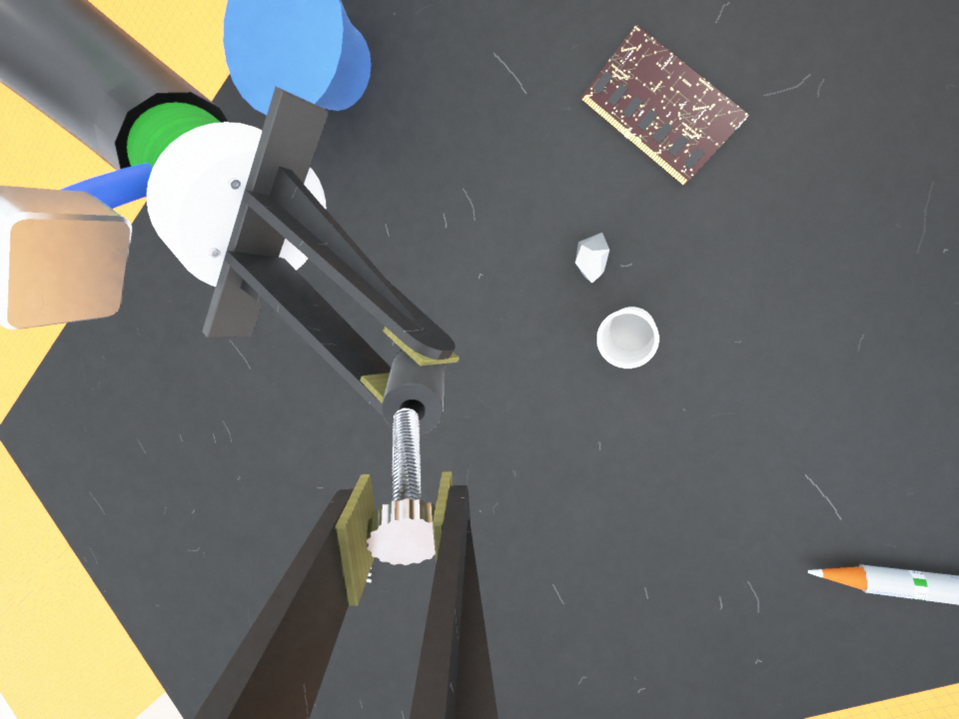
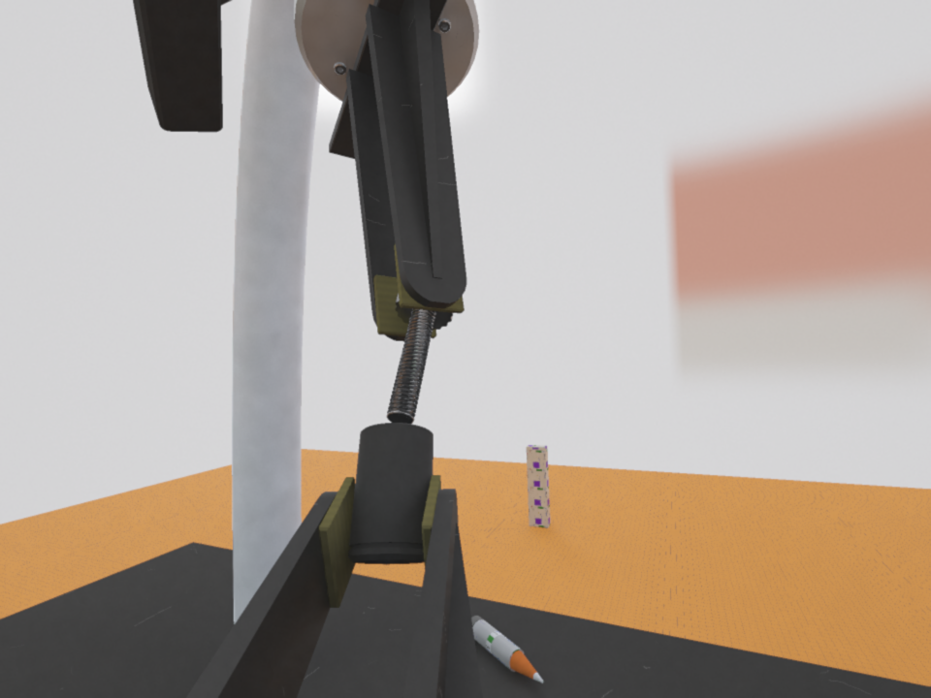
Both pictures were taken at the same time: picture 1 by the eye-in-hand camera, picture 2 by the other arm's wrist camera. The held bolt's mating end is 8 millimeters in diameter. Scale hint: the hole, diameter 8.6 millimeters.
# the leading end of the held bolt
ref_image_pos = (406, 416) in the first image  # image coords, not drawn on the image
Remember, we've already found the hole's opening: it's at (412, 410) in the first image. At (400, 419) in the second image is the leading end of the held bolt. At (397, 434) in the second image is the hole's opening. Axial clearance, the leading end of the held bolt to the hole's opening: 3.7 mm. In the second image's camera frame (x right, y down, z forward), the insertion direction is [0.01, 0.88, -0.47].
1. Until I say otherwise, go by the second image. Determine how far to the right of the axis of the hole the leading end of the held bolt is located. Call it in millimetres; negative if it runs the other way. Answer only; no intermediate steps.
+0.5

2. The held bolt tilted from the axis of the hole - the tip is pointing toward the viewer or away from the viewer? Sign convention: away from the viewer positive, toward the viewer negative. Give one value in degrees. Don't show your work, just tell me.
-7

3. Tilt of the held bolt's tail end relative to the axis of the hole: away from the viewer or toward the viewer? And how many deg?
away, 7°
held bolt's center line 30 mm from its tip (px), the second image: (418, 334)
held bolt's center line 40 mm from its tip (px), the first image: (406, 525)
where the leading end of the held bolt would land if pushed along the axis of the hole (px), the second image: (399, 432)
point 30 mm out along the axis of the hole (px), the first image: (403, 469)
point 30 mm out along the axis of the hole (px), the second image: (402, 338)
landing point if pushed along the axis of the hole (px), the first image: (407, 410)

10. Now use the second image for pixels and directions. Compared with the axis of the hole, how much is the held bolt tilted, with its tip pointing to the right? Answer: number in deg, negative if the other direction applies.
-8
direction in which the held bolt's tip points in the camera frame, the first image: [-0.13, -0.59, 0.80]

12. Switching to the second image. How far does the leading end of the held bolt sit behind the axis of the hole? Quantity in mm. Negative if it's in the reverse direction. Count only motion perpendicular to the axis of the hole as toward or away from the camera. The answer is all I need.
-1.7

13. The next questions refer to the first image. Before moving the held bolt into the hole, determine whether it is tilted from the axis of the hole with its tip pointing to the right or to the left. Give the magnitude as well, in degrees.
left, 6°

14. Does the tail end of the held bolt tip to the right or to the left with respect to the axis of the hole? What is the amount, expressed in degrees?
right, 6°
